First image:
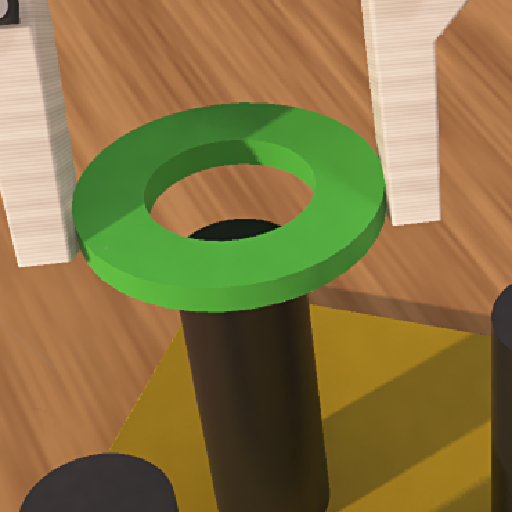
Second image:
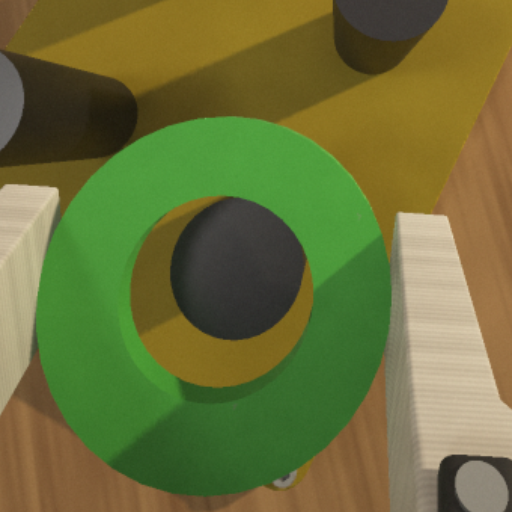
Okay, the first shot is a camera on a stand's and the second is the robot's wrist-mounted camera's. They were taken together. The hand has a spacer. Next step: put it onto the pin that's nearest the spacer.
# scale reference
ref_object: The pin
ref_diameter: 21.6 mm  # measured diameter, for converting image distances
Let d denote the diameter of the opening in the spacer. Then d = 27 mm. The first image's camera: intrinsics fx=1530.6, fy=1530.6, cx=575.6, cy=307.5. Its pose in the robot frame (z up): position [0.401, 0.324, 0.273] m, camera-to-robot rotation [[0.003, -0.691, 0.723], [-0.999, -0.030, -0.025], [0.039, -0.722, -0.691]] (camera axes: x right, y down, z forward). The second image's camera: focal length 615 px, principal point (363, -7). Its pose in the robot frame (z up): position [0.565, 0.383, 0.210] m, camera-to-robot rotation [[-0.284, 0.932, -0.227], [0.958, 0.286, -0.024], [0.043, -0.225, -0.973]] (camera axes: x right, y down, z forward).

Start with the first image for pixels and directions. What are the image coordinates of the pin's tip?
(237, 260)

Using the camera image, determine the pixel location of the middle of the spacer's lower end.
(234, 213)

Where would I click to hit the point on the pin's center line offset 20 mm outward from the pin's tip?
(223, 165)

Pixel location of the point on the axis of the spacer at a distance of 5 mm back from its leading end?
(230, 188)

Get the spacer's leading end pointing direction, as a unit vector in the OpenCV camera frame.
[-0.03, 0.75, 0.66]

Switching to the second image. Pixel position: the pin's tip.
(237, 267)

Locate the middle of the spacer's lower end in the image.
(222, 286)

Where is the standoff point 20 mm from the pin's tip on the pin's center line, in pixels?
(213, 299)

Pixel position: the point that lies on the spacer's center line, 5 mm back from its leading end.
(216, 296)

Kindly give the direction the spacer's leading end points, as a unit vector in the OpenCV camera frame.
[-0.04, 0.18, 0.98]

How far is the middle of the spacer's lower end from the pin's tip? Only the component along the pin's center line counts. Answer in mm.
9.5 mm

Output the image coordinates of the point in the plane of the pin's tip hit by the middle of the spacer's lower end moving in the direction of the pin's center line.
(233, 272)

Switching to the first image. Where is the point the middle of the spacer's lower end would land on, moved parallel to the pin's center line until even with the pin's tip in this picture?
(240, 256)

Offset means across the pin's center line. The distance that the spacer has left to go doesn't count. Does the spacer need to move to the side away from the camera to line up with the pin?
No

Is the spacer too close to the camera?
No.

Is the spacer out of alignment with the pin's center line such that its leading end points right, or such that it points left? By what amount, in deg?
0°

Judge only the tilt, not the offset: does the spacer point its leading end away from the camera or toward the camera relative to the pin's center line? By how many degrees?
toward, 3°

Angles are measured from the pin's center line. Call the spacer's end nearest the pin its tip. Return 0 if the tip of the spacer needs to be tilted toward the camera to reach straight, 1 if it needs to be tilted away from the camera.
1

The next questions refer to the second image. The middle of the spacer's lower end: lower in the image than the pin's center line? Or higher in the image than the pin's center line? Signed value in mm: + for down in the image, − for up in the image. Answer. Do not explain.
0.8

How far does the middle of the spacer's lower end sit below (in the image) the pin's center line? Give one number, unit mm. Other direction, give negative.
0.8
